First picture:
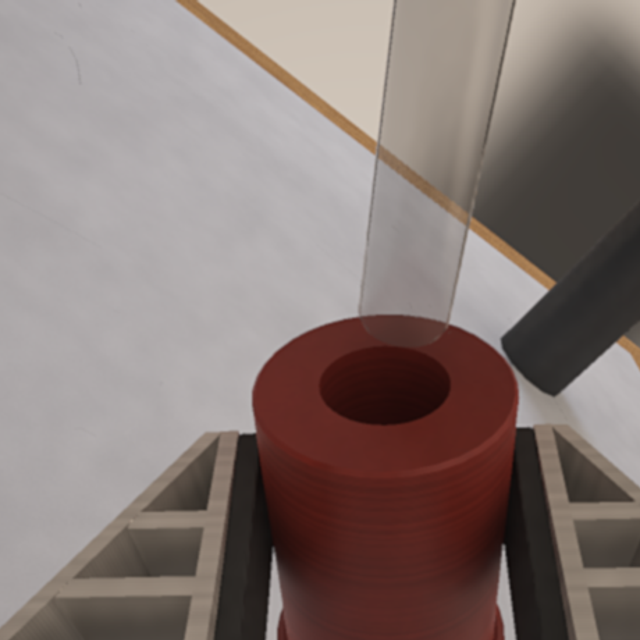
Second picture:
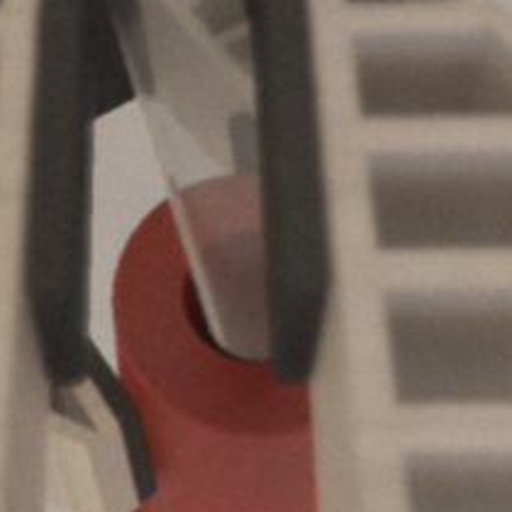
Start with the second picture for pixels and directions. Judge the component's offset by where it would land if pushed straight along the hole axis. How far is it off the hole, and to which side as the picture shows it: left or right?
0.8 mm to the right

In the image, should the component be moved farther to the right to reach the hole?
No

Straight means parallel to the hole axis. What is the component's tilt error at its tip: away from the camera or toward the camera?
The tip is off by 2° away from the camera.

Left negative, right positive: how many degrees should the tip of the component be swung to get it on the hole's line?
-8°

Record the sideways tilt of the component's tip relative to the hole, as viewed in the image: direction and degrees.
Right, 8°

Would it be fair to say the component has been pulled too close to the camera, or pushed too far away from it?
pulled

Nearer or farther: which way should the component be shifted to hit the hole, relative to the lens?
Farther
